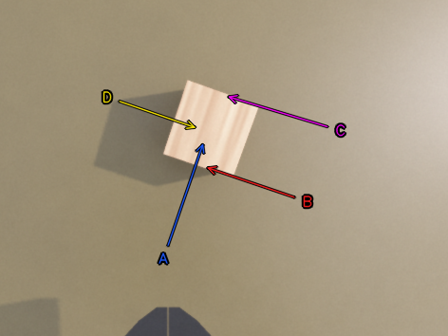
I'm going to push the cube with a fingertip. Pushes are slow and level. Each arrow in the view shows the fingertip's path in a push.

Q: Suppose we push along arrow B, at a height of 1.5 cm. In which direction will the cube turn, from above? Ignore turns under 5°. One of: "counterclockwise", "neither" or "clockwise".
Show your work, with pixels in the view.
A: The push goes from [294, 197] to [208, 167].
In the view, it goes mostly left.
The center of mass is at [207, 130].
The push's line passes below the center of mass.
Pushing left, below the center of mass, turns it clockwise.
Answer: clockwise
